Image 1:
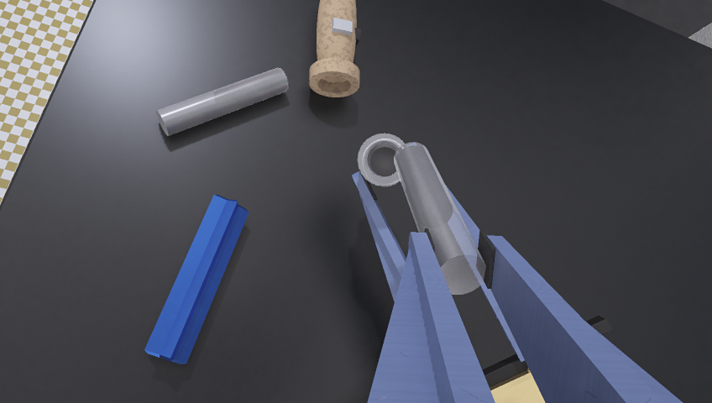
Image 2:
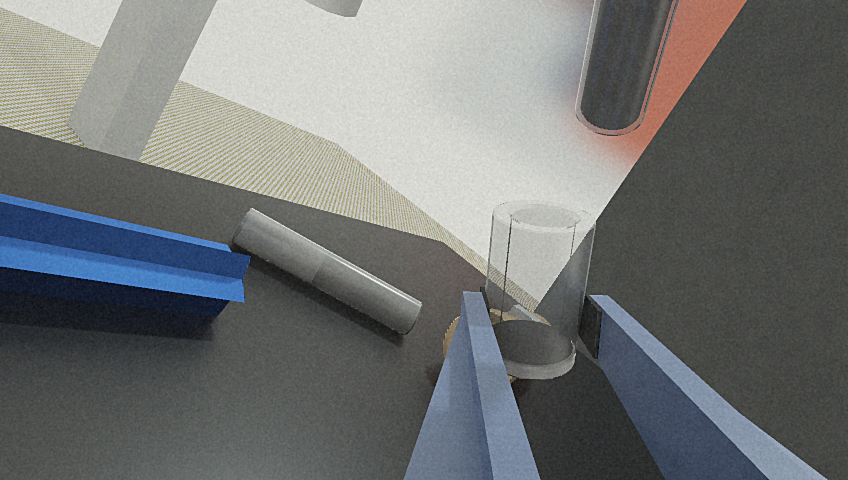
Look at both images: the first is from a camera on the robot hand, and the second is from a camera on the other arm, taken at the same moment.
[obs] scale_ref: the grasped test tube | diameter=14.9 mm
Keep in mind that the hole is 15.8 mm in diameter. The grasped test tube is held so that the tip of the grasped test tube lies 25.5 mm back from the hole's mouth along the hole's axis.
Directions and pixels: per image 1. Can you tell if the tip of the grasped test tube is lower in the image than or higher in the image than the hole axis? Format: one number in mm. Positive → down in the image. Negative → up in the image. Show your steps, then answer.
Tip at (411, 157), hole at (383, 160)
Gap along the axis ≈ 25.5 mm
Pushed straight in, it lands at (408, 159)
Its miss has a component of 0.8 px up in the image
Scale that way ≈ 2.15 px/mm
Offset = 0.8 / 2.15 = 0.4 mm
So: -0.4
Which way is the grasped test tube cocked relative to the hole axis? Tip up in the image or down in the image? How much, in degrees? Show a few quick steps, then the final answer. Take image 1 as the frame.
Tip at (411, 157)
50 mm back along its center line: (439, 224)
If it were straight, that would be at (417, 152)
The difference has a component of 73.0 px down in the image
At about 3.07 px/mm, that's 73.0 / 3.07 = 23.8 mm
Its rear end leans asin(23.8 / 50) = 28° that way, so its tip points up in the image
So: up, 28°
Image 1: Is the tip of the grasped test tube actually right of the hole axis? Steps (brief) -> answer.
Tip at (411, 157), hole at (383, 160)
Gap along the axis ≈ 25.5 mm
Pushed straight in, it lands at (408, 159)
Its miss has a component of 24.9 px right
Scale that way ≈ 2.15 px/mm
Offset = 24.9 / 2.15 = 11.6 mm
So: yes
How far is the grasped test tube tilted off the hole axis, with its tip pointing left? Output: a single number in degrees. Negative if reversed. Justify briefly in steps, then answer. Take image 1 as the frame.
Tip at (411, 157)
50 mm back along its center line: (439, 224)
If it were straight, that would be at (417, 152)
The difference has a component of 25.0 px right
At about 3.09 px/mm, that's 25.0 / 3.09 = 8.1 mm
Its rear end leans asin(8.1 / 50) = 9° that way, so its tip points left
So: 9
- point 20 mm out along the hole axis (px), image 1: (383, 158)
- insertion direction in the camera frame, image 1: [0.07, -0.05, 1.00]
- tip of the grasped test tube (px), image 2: (608, 115)
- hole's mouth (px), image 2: (543, 215)
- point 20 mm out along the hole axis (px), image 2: (554, 133)
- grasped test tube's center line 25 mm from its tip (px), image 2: (633, 11)
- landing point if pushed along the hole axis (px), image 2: (591, 224)
